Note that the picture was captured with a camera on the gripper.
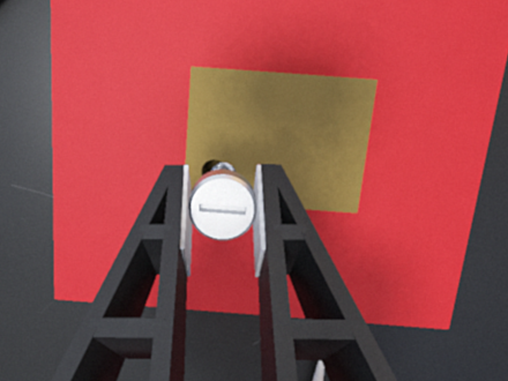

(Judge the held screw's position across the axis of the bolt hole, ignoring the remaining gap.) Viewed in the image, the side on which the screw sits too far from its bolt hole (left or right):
Right

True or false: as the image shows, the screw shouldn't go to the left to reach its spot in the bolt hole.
False

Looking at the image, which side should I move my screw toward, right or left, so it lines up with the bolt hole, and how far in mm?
Left, 3.5 mm

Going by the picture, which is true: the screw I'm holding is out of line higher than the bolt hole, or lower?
higher

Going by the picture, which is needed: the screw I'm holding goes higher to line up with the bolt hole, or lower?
lower
